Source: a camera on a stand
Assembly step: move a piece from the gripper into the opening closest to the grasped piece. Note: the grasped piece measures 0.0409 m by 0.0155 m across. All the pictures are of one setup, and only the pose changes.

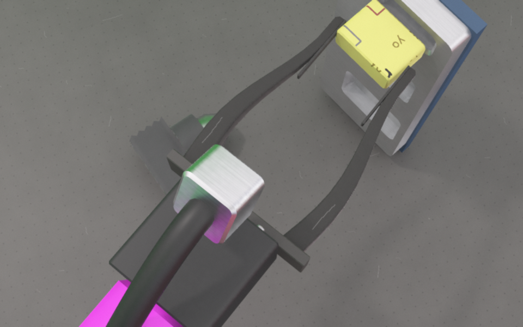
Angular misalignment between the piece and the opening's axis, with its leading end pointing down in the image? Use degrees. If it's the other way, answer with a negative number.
-1

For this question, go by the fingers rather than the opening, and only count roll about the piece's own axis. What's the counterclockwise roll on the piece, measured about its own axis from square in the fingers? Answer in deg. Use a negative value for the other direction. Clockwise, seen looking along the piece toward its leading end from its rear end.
0

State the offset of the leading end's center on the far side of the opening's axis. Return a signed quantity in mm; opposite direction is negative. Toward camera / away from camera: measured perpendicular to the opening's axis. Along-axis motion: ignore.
0.6
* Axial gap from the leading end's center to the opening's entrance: 4.5 mm

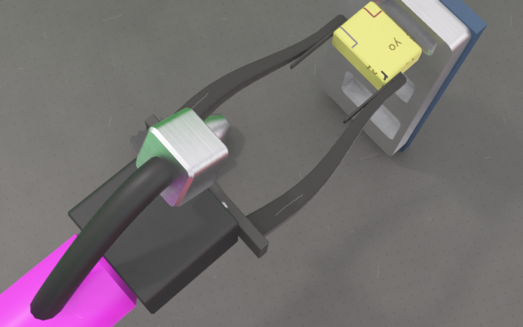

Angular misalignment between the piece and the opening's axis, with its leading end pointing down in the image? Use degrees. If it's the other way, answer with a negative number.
0

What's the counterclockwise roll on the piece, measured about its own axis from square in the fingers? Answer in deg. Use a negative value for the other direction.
0

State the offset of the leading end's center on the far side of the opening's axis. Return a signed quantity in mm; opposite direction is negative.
0.0
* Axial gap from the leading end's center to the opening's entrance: 7.3 mm

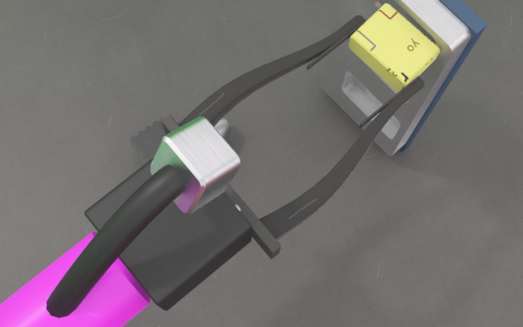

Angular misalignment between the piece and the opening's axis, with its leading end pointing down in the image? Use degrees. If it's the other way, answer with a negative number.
-3

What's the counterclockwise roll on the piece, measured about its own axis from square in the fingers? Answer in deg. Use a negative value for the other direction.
0

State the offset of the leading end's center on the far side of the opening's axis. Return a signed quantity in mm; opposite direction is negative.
-2.3
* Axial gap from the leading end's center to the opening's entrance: 1.3 mm

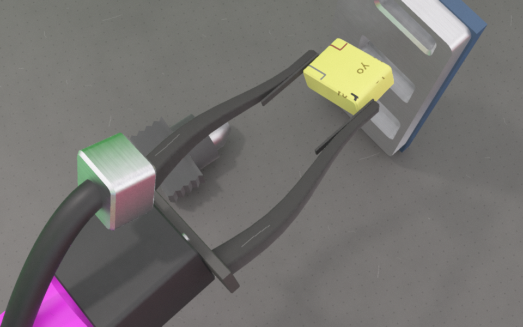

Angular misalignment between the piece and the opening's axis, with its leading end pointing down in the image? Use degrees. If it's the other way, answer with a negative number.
-3

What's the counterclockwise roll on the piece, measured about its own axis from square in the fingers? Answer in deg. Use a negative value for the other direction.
9

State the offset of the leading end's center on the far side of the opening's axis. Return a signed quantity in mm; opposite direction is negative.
3.5
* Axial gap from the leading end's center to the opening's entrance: 30.4 mm

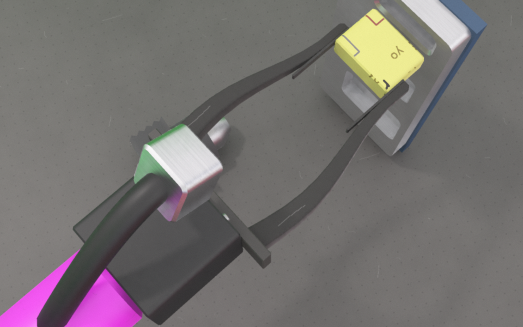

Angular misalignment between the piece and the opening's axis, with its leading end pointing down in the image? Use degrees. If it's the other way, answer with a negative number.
0

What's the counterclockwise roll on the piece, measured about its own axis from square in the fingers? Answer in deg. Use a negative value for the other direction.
-3

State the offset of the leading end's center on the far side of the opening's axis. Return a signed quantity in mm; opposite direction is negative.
-0.3
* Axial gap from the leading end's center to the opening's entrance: 9.3 mm

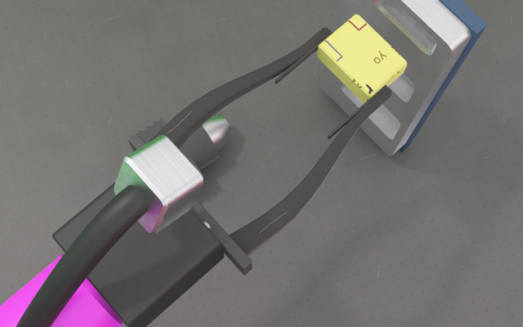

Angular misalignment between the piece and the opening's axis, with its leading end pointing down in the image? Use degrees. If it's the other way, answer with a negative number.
0

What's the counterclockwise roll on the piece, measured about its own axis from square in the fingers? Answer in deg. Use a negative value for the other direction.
0

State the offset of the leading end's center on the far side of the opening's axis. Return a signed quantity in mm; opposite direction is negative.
0.0
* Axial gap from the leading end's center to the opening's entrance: 18.9 mm

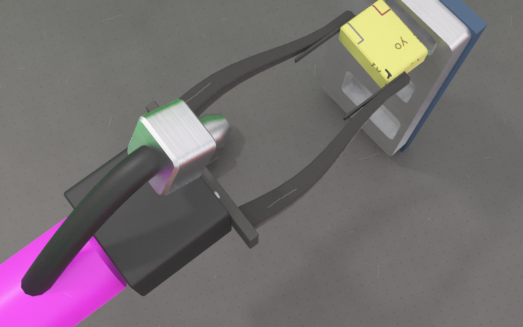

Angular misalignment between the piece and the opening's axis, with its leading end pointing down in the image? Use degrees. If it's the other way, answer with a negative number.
4

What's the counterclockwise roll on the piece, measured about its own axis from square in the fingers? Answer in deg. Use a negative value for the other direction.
0

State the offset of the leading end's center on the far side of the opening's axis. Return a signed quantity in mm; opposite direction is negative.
-1.9
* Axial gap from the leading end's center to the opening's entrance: 4.5 mm

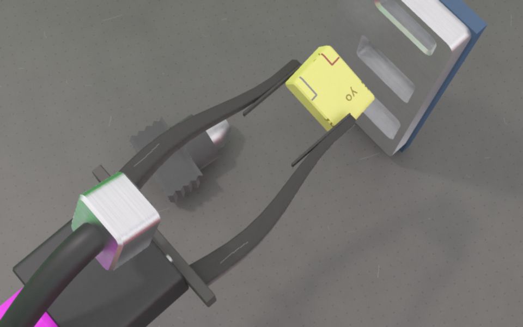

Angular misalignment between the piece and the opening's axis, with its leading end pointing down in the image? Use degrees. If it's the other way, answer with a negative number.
-6

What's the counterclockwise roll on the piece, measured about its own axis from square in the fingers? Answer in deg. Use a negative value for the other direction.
-27

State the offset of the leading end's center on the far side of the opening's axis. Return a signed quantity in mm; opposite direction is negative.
3.0
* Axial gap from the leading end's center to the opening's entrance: 43.5 mm
